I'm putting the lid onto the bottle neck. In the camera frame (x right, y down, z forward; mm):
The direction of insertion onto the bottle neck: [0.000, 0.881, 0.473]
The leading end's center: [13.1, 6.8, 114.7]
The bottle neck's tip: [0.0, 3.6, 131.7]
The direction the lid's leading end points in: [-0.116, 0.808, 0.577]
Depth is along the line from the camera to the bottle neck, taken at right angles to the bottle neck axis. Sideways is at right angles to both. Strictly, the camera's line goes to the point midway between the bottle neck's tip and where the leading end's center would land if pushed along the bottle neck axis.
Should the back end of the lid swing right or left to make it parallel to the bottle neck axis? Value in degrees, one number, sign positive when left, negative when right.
7.1
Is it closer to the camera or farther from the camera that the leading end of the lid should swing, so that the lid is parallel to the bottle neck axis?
Closer
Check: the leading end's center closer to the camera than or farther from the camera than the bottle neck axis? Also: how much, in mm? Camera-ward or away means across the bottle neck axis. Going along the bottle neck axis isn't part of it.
Closer, 16 mm
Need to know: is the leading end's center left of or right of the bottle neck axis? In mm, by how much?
Right, 14 mm
